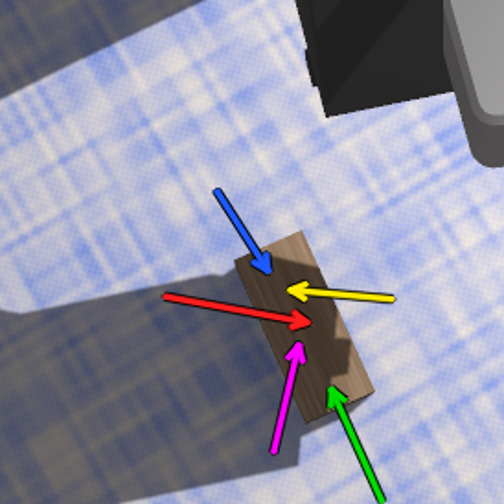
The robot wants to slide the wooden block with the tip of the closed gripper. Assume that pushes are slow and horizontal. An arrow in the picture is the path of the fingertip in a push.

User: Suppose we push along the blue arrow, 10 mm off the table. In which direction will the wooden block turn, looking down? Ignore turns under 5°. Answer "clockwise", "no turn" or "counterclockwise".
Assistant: no turn
